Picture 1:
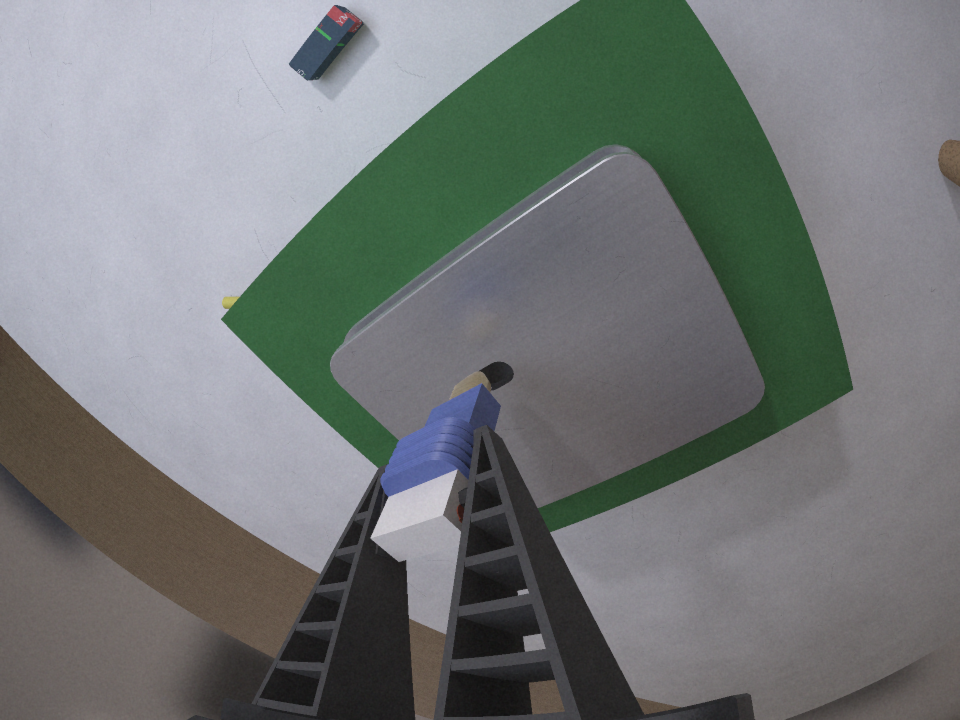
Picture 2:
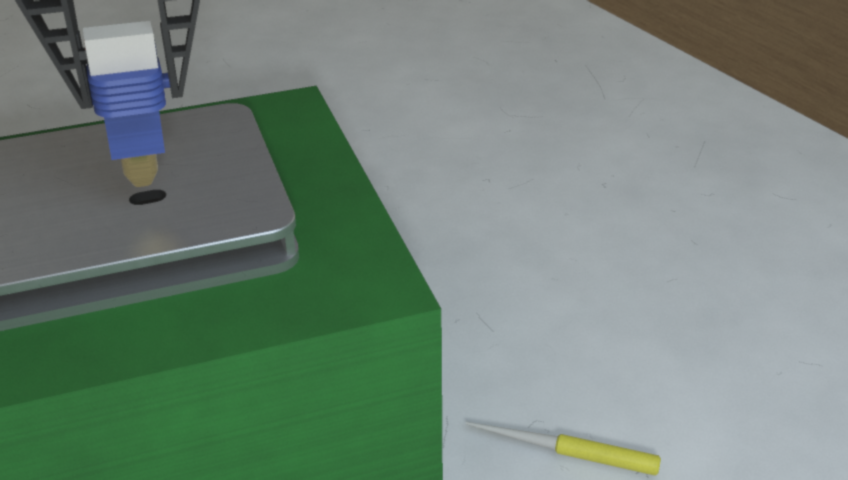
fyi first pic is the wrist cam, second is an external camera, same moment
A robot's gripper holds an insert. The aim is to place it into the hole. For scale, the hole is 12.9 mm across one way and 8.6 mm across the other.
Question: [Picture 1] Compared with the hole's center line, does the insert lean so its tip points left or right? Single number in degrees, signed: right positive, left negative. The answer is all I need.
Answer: 4

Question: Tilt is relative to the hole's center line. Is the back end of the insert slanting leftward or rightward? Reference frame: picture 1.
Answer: It slants leftward.

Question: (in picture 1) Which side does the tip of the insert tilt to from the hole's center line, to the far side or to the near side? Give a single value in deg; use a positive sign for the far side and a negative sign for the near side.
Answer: 1

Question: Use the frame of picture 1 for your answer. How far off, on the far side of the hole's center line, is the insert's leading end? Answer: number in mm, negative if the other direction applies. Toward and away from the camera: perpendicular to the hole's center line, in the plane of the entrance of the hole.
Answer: -5.7

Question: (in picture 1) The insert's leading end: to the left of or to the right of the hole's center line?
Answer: Left

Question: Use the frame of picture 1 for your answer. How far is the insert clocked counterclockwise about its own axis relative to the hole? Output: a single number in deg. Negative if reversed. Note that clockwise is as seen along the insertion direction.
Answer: -1
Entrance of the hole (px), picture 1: (494,376)
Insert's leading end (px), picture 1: (475,378)
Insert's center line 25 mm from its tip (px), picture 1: (455,437)
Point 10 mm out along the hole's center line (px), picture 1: (490,397)
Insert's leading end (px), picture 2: (142,183)
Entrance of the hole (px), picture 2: (147,197)
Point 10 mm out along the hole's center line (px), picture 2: (142,172)
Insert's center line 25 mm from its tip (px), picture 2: (132,118)
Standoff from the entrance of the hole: 10.3 mm
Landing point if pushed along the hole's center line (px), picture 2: (148,208)
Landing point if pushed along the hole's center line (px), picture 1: (480,358)
